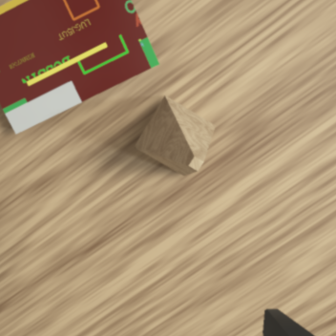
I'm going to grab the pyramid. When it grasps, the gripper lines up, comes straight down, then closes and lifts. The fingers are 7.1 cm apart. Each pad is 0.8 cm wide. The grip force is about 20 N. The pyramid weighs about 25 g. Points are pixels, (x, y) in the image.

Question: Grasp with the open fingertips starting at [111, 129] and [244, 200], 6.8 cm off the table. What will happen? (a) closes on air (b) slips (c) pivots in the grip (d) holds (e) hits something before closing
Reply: d
